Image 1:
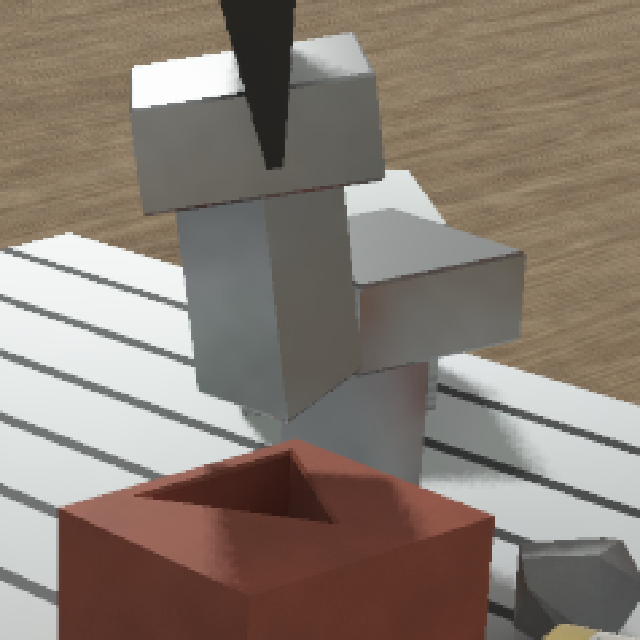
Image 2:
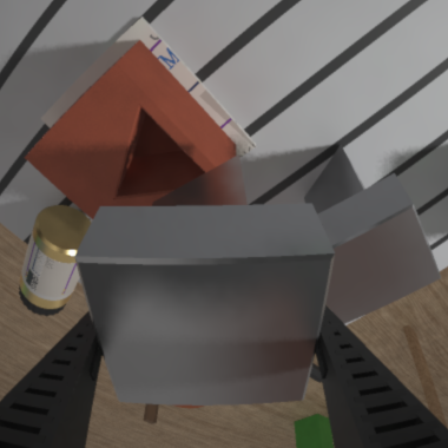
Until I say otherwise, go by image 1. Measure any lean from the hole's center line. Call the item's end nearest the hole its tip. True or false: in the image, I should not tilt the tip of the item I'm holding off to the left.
False
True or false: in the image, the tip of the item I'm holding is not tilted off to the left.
True
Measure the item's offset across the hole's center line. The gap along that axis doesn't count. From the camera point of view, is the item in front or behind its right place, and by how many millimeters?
Behind, 26.1 mm
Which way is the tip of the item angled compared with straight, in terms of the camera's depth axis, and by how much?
Toward the camera, 2°
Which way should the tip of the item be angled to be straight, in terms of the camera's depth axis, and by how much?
Away from the camera, 2°
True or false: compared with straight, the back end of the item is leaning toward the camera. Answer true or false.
false
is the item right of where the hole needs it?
yes
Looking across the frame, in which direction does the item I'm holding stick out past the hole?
To the right.
